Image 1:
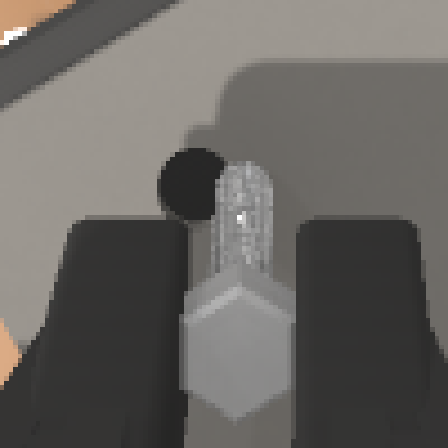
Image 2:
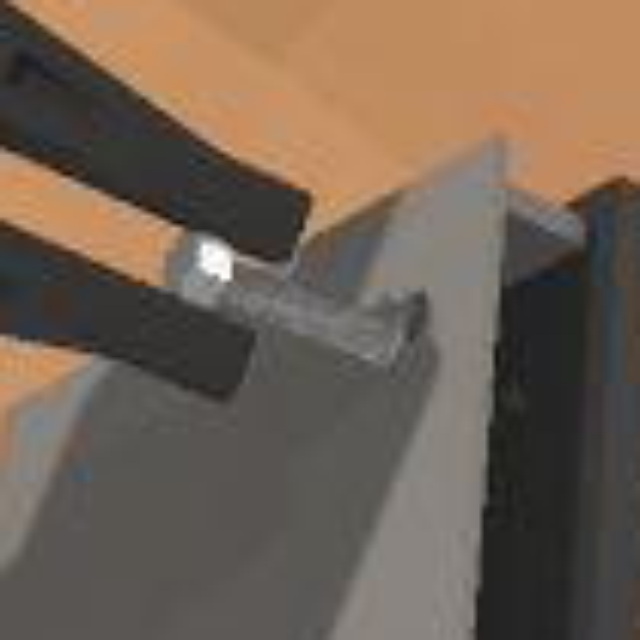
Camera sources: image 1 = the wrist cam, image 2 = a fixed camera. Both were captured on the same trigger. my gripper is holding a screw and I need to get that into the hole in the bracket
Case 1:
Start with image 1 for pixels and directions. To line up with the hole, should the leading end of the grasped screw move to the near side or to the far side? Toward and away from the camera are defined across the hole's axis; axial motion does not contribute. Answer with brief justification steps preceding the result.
Image 1: tip at (244, 189), hole at (195, 188)
Image 2: tip at (388, 347), hole at (410, 317)
Let g be the gap along the axis, d the offset away from image 1's camera, and s the offset to the right in image 1
s ≈ 3.3 mm
In image 1 it looks -0.5 mm out along the axis: 0.32 g + 0.95 d - 0.04 s = -0.5
In image 2 it looks 0.8 mm out along the axis: 0.85 g + 0.52 d + 0.05 s = 0.8
Solving: g = 1.2 mm, d = -0.8 mm
=> Far side

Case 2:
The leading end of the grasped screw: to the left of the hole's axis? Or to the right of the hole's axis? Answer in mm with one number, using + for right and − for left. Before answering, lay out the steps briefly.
Tip at (244, 189), hole at (195, 188)
Gap along the axis ≈ 1.2 mm
Pushed straight in, it lands at (245, 183)
Its miss has a component of 48.5 px right
Scale that way ≈ 14.51 px/mm
Offset = 48.5 / 14.51 = 3.3 mm
=> +3.3

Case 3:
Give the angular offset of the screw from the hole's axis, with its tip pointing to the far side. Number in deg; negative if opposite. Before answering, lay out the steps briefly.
Tip at (244, 189)
20 mm back along its center line: (239, 325)
If it were straight, that would be at (230, 315)
The difference has a component of 7.9 px to the far side
At about 18.91 px/mm, that's 7.9 / 18.91 = 0.4 mm
Its back end leans asin(0.4 / 20) = 1° that way, so its tip points to the near side
=> -1
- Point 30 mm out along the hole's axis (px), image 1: (155, 395)
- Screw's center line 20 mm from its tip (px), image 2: (213, 275)
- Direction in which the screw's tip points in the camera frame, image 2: [0.82, 0.36, 0.46]
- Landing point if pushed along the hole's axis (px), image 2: (398, 351)

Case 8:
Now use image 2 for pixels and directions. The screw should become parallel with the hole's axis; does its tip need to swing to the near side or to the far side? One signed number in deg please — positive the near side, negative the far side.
-1
